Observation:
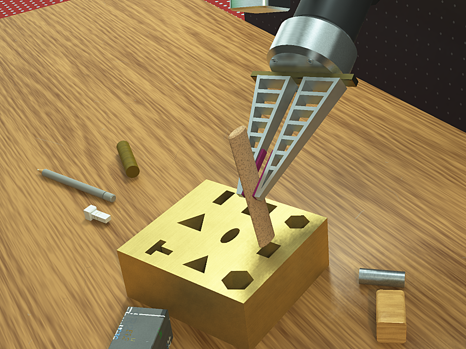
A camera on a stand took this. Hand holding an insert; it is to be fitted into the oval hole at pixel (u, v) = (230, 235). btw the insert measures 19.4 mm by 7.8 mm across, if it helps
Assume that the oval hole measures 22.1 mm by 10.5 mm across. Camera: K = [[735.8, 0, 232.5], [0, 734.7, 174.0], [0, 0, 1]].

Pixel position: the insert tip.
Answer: (267, 241)
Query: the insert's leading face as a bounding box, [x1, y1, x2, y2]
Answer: [260, 235, 273, 247]
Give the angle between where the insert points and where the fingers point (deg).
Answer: 61 deg
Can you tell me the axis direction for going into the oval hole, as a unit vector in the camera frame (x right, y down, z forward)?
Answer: [0.10, 0.84, 0.53]
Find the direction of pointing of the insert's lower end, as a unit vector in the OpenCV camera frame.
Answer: [0.25, 0.85, 0.46]
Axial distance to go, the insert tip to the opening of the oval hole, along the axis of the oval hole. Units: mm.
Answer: 4.8 mm
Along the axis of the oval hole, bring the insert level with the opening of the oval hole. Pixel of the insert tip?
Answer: (267, 246)
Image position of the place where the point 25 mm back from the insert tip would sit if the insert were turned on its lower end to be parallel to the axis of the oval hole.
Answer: (264, 215)
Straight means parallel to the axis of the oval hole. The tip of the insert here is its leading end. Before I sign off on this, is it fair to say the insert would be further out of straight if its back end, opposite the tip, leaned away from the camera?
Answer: Yes
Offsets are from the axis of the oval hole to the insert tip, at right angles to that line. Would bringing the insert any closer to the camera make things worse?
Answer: Yes
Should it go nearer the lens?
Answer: No
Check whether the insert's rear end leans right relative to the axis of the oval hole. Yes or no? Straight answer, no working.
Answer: no
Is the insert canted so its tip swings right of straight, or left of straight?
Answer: Right
